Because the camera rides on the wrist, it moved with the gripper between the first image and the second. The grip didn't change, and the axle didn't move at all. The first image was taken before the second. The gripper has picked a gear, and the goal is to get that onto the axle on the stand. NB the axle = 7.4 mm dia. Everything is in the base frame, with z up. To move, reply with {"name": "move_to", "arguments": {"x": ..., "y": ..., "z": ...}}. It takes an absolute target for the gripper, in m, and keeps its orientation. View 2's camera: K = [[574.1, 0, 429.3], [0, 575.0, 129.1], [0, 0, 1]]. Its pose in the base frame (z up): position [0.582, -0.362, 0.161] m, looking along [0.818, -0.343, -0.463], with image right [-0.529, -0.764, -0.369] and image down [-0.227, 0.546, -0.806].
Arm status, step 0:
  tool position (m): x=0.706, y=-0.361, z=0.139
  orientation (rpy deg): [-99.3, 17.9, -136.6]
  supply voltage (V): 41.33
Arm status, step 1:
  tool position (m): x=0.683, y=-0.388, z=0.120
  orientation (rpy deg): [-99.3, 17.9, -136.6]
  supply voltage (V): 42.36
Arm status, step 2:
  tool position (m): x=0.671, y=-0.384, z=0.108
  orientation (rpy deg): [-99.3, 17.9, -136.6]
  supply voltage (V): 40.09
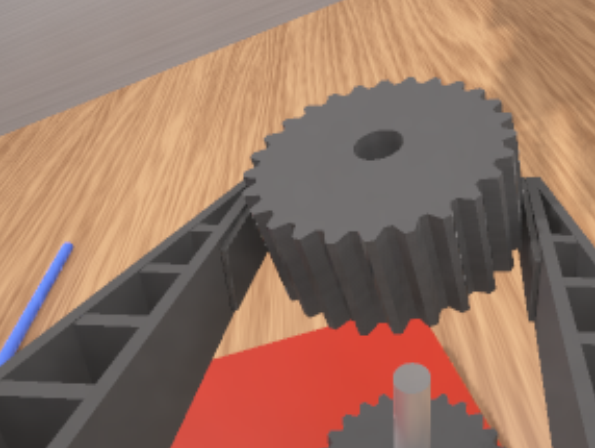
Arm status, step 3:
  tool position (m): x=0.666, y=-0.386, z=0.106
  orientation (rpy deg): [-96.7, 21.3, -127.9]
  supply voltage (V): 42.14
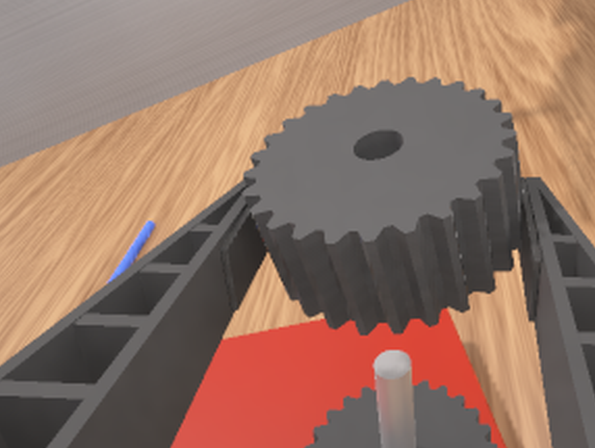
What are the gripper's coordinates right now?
x=0.666, y=-0.386, z=0.106
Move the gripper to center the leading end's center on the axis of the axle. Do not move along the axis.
{"name": "move_to", "arguments": {"x": 0.668, "y": -0.383, "z": 0.107}}
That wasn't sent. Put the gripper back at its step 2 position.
{"name": "move_to", "arguments": {"x": 0.671, "y": -0.384, "z": 0.108}}
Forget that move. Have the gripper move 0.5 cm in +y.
{"name": "move_to", "arguments": {"x": 0.666, "y": -0.381, "z": 0.106}}
